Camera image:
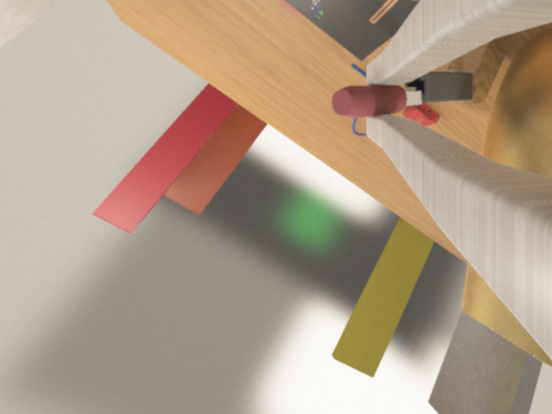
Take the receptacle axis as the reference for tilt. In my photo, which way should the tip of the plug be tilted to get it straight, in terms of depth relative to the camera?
Toward the camera
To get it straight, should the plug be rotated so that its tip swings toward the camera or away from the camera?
Toward the camera
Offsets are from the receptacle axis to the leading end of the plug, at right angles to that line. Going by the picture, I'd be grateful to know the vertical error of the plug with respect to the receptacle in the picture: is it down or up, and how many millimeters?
Down, 6 mm
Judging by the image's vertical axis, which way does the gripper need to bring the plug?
Up
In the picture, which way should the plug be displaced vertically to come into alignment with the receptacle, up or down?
Up
